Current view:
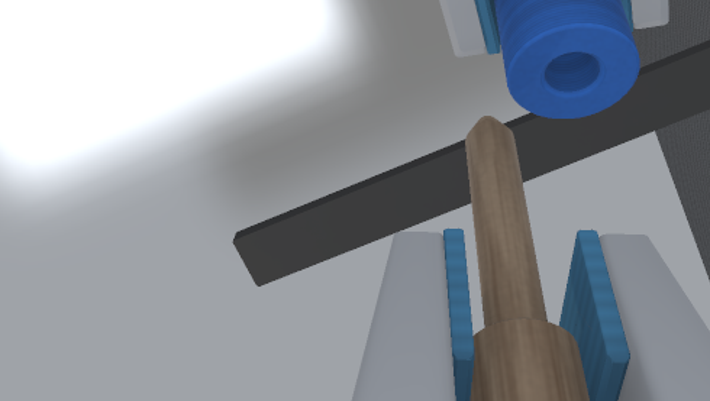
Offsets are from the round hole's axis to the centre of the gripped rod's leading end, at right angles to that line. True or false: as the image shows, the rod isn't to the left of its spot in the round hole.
False
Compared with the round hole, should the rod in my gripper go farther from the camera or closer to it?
It should go closer to the camera.
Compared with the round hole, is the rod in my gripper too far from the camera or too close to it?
It's too far from the camera.
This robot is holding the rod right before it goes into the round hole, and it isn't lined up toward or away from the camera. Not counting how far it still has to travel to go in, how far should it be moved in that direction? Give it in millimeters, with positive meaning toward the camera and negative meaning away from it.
+4 mm
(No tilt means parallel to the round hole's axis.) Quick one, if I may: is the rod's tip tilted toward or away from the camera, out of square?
Away
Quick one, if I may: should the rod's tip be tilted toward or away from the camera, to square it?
Toward
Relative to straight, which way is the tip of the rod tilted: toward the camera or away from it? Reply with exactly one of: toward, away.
away
